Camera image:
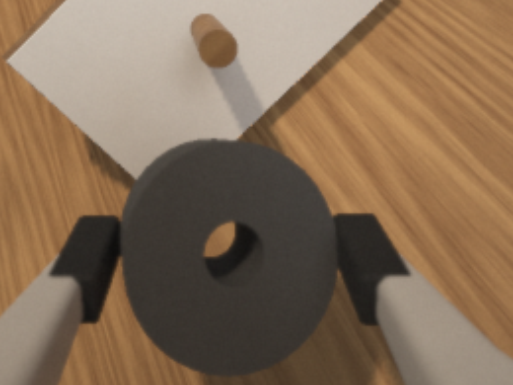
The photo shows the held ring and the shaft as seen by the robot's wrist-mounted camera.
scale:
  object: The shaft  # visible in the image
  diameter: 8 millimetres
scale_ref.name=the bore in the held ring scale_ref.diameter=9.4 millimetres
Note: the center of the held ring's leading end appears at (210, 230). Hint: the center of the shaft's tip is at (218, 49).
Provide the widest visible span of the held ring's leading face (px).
190
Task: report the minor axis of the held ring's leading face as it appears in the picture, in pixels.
176
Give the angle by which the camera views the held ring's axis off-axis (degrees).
15.9
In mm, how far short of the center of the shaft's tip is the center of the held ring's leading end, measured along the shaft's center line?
Hard to tell when looking along the axis: roughly 9 to 20 mm. A look from the side would settle it.
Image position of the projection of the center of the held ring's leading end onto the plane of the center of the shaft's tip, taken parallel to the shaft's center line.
(206, 202)
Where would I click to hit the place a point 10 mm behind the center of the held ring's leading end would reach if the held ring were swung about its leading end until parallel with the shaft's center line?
(216, 262)
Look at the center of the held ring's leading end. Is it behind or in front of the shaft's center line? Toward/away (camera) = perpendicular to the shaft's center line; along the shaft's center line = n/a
behind
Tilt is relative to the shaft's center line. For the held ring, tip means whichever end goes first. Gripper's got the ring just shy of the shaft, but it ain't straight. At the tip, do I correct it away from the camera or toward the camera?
Toward
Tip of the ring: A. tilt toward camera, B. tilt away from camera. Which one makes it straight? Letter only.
A
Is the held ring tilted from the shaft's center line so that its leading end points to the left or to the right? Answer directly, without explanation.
left
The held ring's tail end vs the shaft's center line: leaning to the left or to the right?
right
